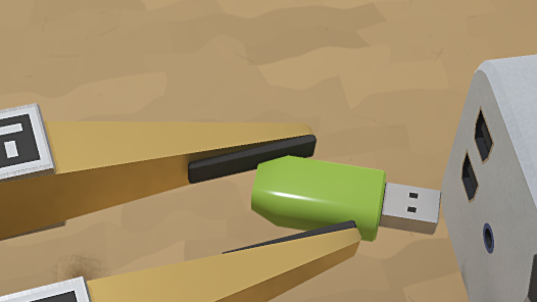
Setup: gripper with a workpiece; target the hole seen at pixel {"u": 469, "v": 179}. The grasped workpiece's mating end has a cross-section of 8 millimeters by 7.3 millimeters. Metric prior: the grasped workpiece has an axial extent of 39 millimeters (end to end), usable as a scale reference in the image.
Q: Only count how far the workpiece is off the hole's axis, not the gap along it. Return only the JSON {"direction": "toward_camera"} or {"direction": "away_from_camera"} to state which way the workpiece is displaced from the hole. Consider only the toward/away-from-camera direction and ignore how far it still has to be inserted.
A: {"direction": "toward_camera"}
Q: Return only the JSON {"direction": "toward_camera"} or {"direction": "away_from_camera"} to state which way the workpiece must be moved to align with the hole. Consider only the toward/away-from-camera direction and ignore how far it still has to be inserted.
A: {"direction": "away_from_camera"}
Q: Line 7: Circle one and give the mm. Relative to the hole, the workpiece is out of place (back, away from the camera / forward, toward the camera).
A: Forward, toward the camera, 3.3 mm
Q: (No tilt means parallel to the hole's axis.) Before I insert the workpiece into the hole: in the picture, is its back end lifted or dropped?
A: Lifted
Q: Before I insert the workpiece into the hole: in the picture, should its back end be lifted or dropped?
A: Dropped
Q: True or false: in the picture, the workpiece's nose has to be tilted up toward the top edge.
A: True
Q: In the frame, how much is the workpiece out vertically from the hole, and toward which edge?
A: 7.0 mm, toward the bottom edge
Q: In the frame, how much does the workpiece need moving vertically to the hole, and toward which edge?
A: 7.0 mm, toward the top edge
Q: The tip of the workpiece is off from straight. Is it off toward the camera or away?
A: toward
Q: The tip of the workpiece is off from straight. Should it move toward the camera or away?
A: away
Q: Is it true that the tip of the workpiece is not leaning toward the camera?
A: No
